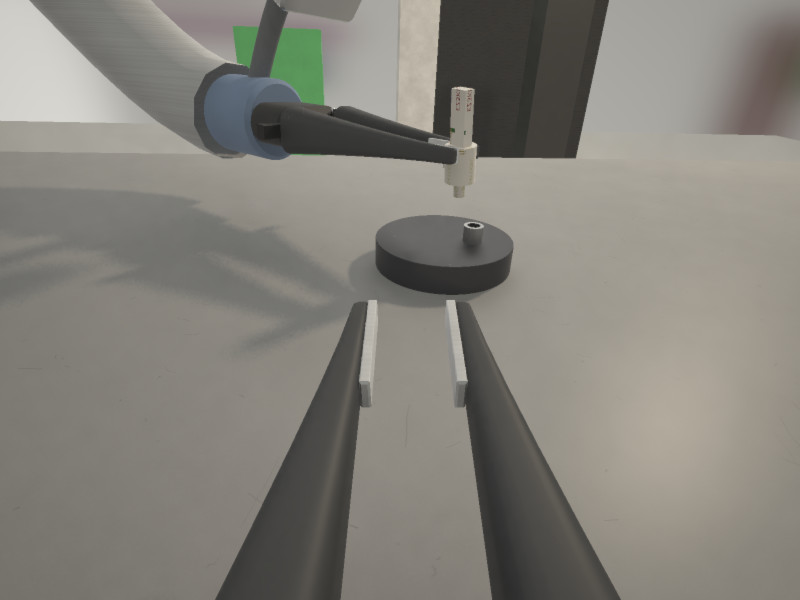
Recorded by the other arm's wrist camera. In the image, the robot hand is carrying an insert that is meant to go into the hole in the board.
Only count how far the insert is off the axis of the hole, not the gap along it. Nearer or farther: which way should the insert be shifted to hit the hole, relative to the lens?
Nearer

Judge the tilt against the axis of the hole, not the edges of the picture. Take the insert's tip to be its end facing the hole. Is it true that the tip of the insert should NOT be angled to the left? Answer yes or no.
no

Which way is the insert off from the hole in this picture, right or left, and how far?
Left, 10 mm

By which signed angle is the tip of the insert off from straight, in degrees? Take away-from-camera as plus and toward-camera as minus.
+5°

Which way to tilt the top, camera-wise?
Away from the camera.
